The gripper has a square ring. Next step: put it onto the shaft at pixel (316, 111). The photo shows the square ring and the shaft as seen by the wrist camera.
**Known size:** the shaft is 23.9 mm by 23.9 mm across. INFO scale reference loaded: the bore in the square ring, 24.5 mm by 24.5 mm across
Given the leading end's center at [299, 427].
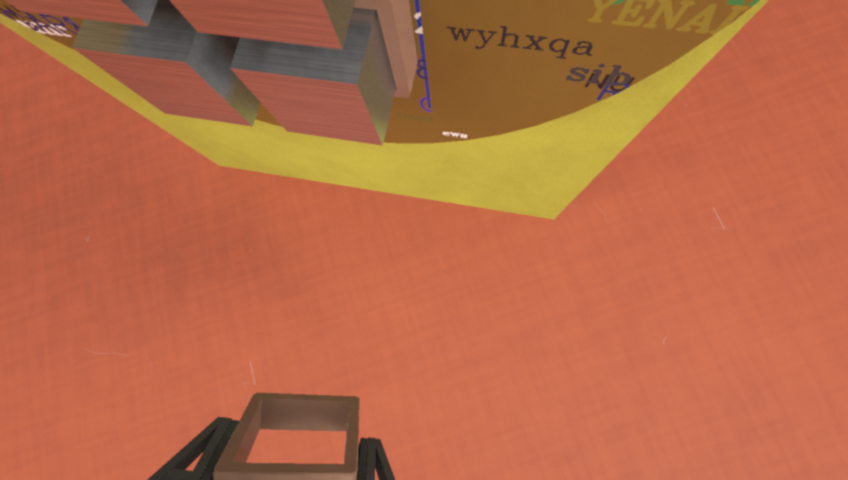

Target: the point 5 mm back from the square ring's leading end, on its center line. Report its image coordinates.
[297, 445]

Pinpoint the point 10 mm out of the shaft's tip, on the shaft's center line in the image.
[304, 156]

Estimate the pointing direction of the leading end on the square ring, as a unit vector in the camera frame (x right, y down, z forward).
[0.13, -0.98, -0.16]

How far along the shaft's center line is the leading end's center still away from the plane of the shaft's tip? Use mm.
70.4 mm

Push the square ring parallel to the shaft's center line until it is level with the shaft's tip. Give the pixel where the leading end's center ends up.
[359, 172]

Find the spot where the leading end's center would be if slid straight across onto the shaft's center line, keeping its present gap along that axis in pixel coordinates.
[217, 479]

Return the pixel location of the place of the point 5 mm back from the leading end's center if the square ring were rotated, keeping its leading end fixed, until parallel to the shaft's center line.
[294, 448]

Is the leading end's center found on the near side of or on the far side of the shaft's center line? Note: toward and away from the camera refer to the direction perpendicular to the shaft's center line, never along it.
far side

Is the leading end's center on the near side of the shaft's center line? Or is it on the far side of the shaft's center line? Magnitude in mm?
30.5 mm to the far side

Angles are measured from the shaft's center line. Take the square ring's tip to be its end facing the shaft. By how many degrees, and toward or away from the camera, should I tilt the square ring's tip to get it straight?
18 degrees, away from the camera.

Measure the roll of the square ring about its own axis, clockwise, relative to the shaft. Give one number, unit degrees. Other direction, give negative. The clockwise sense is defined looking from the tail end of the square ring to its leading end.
16

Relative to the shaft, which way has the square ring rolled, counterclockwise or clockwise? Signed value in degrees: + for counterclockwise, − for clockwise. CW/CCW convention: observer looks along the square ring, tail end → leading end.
-16

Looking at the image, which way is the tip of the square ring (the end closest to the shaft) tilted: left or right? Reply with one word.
left

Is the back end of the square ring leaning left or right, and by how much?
Right, 9°

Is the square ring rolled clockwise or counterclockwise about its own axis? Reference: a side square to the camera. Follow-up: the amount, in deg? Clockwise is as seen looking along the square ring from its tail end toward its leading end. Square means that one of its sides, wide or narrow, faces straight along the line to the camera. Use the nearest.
7° counterclockwise

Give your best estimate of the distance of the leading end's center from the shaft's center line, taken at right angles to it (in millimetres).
33.2
